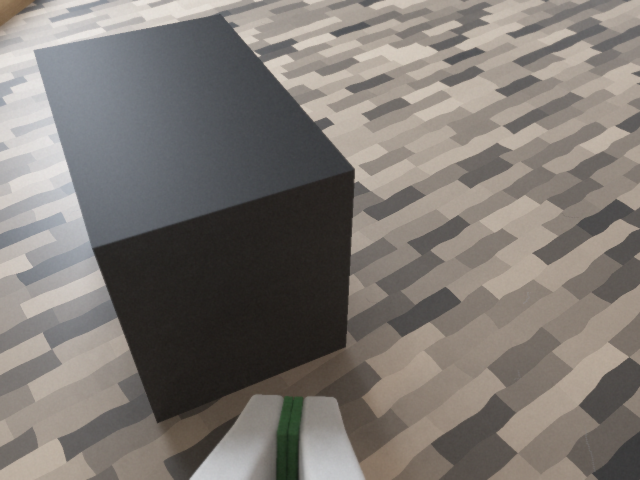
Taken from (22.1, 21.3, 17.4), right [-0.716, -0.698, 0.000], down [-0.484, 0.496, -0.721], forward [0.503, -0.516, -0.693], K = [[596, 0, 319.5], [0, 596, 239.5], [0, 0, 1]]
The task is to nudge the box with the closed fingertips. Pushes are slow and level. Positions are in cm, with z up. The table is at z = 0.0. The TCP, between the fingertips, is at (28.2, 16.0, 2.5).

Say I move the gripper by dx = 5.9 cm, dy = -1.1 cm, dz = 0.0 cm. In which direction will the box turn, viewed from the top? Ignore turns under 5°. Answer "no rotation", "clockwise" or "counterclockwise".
clockwise

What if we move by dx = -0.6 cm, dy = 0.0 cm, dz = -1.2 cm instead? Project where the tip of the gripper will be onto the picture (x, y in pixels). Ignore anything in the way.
(310, 467)

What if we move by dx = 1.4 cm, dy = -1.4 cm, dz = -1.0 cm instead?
(295, 387)

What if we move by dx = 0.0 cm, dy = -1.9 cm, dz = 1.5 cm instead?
(341, 359)

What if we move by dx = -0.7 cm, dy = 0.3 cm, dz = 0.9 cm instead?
(301, 440)

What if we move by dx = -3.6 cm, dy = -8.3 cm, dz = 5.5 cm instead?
(629, 194)
